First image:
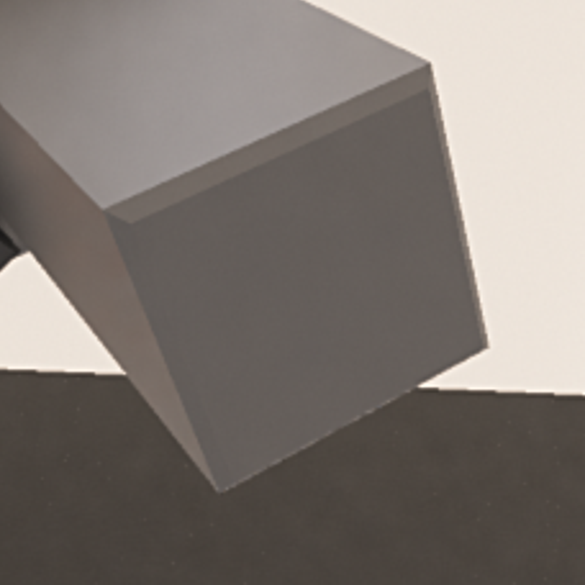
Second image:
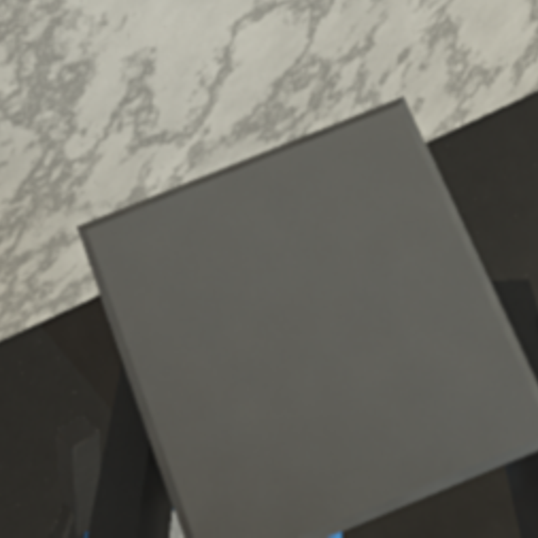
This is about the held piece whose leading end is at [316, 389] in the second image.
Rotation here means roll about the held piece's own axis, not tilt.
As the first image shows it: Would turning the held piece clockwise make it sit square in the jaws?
No
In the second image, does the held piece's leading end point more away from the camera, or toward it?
Away
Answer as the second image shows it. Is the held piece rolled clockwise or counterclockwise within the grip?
Counterclockwise
